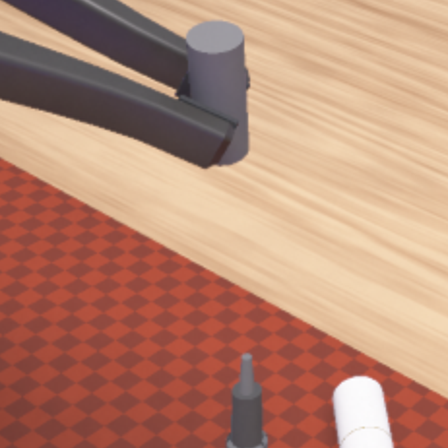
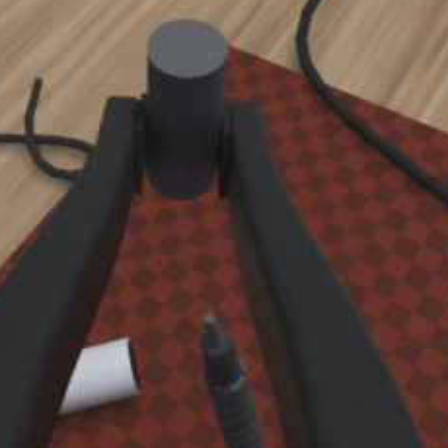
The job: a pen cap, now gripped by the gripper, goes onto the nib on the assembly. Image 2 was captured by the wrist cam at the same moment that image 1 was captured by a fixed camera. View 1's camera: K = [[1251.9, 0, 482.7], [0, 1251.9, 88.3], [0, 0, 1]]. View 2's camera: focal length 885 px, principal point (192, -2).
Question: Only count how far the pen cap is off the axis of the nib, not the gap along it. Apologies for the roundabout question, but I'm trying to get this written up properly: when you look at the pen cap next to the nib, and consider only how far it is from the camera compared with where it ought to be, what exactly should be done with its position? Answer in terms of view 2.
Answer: Move it farther from the camera

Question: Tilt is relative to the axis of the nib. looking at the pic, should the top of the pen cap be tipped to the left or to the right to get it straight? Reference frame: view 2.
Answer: left

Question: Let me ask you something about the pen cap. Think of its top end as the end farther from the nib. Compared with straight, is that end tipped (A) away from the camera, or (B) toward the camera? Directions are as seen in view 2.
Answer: B

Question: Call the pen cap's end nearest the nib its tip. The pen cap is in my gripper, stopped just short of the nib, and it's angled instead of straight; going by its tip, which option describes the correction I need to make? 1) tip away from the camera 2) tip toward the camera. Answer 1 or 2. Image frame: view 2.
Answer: 2

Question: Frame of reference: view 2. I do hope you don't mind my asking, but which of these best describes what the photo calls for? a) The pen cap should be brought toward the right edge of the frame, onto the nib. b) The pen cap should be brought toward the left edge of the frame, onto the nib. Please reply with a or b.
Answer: b

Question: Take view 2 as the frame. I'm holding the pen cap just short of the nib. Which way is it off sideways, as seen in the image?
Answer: Right.

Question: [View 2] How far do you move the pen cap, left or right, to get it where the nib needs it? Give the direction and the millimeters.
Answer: 2.3 mm left
